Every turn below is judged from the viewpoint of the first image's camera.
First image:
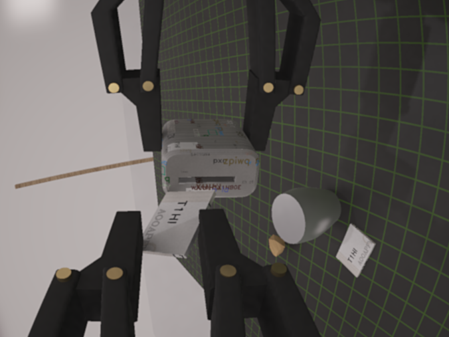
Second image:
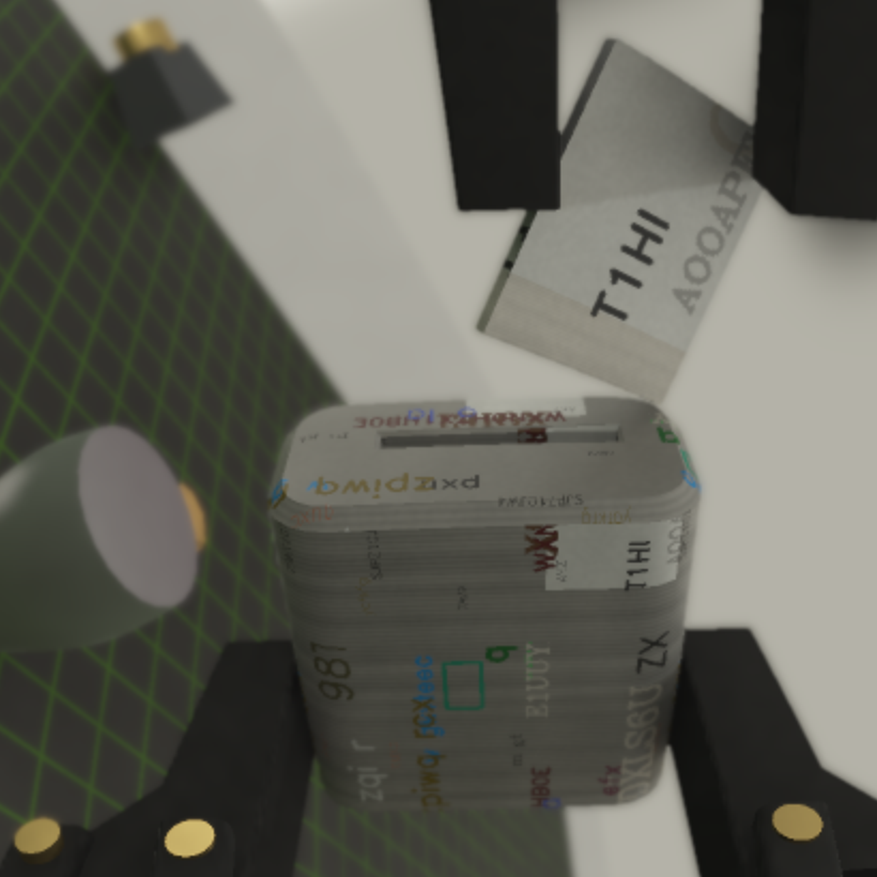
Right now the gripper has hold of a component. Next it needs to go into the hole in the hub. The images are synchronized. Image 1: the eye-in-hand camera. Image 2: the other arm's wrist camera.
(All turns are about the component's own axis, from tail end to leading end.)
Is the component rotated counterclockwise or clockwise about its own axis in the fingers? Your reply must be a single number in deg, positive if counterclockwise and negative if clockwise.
28
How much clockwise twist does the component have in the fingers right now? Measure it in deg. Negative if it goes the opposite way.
-28
